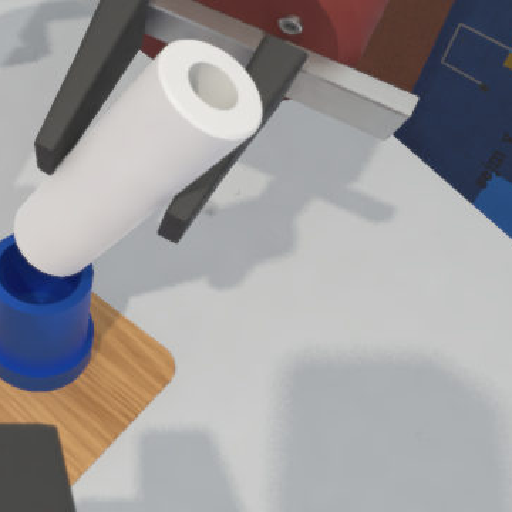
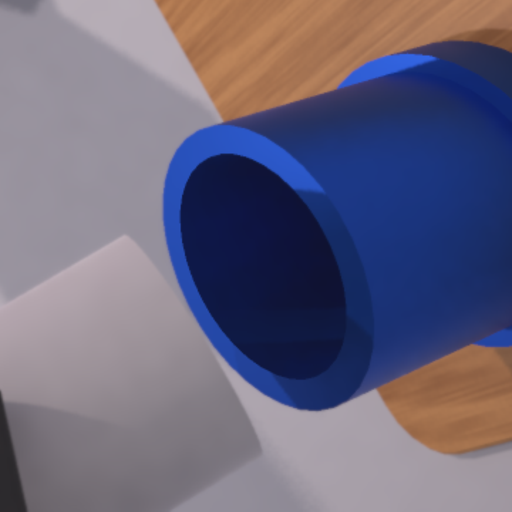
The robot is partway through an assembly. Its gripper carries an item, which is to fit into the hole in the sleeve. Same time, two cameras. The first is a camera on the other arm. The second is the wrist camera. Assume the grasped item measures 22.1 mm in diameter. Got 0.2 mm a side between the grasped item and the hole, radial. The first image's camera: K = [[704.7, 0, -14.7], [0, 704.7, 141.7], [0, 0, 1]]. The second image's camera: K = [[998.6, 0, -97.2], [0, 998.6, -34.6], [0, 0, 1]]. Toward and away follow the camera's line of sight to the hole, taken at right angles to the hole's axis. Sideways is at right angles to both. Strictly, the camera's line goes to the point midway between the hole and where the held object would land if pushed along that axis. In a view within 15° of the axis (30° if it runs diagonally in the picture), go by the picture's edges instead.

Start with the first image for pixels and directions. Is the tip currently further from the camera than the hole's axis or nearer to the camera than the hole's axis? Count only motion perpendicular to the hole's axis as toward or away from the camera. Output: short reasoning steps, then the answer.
The first image: tip at (53, 235), hole at (39, 269)
The second image: tip at (188, 341), hole at (255, 264)
Let g be the gap along the axis, d the offset away from the first image's camera, and s the offset to the right in the first image
s ≈ 3.3 mm
In the first image it looks 8.7 mm out along the axis: 0.62 g + 0.79 d - 0.01 s = 8.7
In the second image it looks 8.6 mm out along the axis: 0.8 g - 0.45 d + 0.4 s = 8.6
Solving: g = 10.6 mm, d = 2.7 mm
Final answer: further
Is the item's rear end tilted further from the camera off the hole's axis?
no
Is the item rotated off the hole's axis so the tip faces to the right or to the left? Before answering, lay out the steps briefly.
Tip at (53, 235)
50 mm back along its center line: (161, 133)
If it were straight, that would be at (62, 76)
The difference has a component of 100.5 px to the right
At about 4.96 px/mm, that's 100.5 / 4.96 = 20.3 mm
Its rear end leans asin(20.3 / 50) = 24° that way, so its tip points to the left
Final answer: left
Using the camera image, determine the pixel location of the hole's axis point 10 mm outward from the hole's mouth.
(40, 244)
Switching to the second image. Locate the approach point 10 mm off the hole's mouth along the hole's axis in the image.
(175, 293)
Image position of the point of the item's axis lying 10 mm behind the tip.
(97, 395)
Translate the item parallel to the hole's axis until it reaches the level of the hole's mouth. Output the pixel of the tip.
(273, 307)
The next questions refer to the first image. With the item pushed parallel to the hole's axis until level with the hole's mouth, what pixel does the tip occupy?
(52, 261)
